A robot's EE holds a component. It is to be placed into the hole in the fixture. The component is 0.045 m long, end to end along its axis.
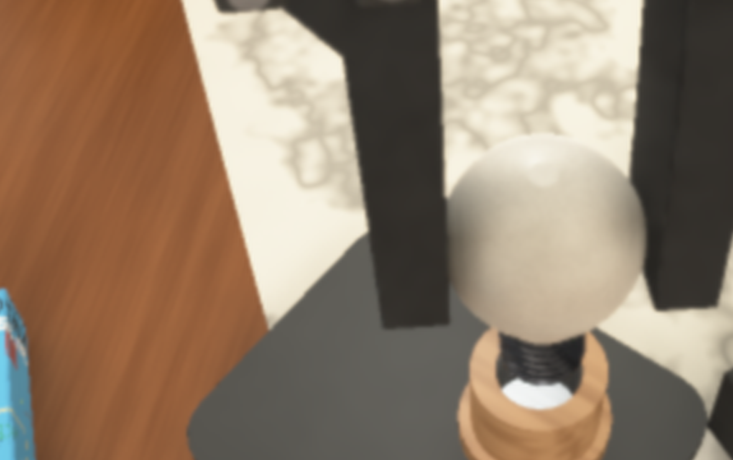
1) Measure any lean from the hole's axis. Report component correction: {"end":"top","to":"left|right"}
{"end":"top","to":"right"}
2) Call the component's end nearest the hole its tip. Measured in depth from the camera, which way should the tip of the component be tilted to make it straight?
Toward the camera
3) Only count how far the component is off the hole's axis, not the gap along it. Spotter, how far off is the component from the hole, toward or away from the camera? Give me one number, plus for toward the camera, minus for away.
+0.8 mm
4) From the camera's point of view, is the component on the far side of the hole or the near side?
The near side
